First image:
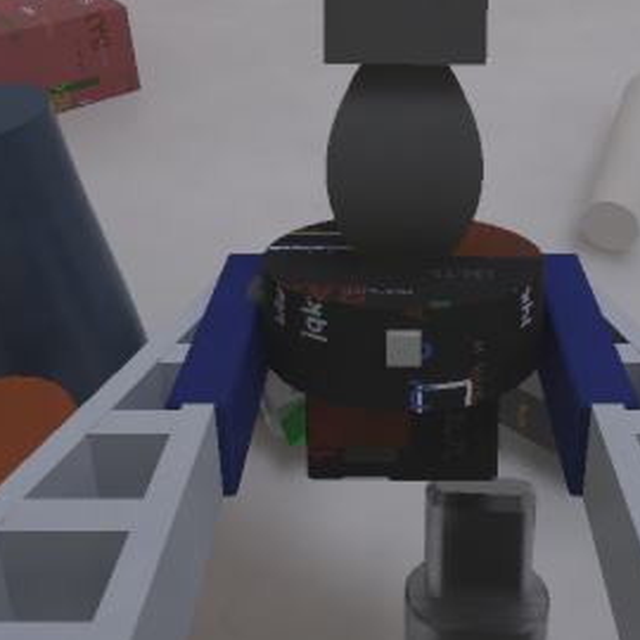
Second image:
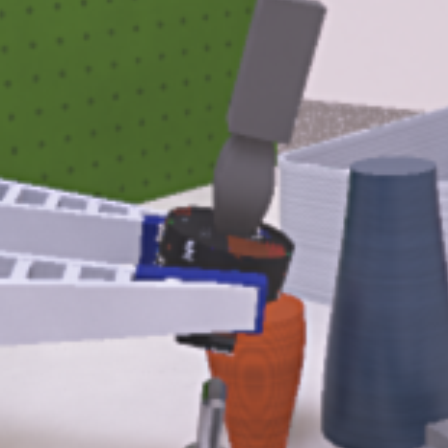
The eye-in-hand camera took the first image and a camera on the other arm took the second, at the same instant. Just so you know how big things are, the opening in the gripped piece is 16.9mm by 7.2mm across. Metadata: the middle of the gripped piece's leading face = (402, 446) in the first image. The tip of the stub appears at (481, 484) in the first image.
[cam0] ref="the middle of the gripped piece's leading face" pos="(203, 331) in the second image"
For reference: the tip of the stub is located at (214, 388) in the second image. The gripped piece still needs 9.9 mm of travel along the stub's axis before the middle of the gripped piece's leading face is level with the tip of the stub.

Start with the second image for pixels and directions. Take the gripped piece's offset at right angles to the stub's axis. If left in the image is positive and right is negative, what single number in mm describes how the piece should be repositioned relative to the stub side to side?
-4.4 mm
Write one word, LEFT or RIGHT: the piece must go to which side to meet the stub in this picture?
RIGHT
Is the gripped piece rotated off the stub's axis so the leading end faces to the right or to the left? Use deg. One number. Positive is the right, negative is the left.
-8
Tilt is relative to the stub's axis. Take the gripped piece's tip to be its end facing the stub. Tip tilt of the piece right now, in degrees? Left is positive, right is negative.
+8°
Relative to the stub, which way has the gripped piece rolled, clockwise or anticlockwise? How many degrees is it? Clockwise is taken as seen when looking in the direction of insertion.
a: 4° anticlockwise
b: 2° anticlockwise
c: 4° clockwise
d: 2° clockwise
a
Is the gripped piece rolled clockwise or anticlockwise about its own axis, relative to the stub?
Anticlockwise
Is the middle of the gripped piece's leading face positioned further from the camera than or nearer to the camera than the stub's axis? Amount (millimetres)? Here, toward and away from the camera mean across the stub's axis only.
Further, 10.9 mm
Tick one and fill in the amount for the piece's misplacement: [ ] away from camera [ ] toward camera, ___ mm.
Away from camera, 10.9 mm
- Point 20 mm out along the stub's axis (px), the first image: (486, 364)
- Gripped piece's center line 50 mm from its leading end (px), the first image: (404, 70)
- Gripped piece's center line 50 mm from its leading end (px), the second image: (255, 137)
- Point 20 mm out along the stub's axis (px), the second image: (224, 310)
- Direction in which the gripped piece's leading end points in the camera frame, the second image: [-0.20, 0.92, 0.33]
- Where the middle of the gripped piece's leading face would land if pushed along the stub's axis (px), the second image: (198, 368)
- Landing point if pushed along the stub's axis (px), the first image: (402, 506)
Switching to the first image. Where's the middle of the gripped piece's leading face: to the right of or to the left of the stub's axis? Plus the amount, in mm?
Left, 10.8 mm
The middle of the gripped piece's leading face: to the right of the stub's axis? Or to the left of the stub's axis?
Left
